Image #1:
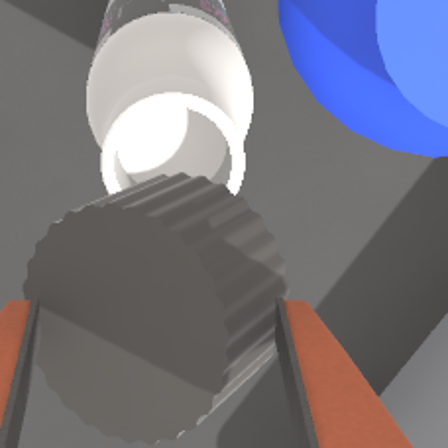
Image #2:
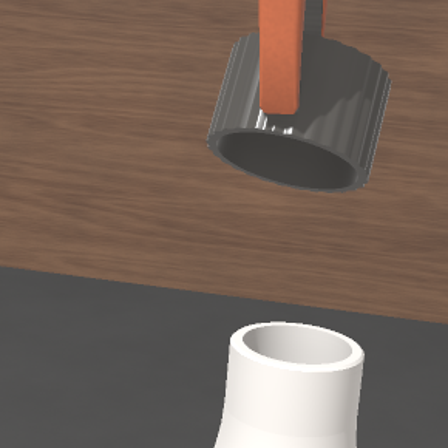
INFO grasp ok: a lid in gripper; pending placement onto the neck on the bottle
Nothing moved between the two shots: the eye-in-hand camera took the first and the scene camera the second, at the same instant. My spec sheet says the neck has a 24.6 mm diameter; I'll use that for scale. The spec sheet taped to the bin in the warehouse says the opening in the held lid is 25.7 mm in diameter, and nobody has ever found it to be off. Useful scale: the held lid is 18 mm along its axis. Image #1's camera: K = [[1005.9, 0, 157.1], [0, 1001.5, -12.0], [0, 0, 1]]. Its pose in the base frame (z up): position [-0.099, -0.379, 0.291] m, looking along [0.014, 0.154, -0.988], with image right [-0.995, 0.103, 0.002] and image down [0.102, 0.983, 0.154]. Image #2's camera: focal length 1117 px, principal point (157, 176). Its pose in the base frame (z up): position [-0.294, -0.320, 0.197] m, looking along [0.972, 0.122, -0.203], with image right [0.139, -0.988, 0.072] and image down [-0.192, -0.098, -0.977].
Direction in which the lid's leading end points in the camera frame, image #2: [-0.27, 0.92, -0.27]
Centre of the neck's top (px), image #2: (297, 343)

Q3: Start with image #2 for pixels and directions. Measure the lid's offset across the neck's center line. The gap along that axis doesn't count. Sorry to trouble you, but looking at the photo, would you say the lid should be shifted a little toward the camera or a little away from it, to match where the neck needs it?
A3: away
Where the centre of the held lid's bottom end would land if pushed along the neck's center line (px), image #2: (268, 342)
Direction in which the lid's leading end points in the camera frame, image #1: [0.49, -0.04, 0.87]

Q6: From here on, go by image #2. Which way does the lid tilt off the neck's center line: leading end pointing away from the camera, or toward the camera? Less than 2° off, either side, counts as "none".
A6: Toward

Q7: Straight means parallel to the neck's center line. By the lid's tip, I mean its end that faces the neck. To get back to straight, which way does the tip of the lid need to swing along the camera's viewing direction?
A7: Away from the camera
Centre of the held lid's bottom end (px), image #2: (286, 161)
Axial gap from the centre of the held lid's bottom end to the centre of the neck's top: 33.9 mm
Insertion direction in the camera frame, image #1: [0.00, -0.15, 0.99]

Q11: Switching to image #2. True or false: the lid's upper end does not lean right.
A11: false
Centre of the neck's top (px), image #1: (172, 163)
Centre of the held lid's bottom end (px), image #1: (189, 278)
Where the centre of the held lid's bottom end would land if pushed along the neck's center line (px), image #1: (183, 191)
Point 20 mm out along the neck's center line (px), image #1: (175, 206)
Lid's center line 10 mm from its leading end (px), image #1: (153, 301)

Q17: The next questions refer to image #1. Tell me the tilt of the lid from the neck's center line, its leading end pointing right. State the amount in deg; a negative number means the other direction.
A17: 29

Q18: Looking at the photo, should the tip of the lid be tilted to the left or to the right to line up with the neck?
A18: To the left.
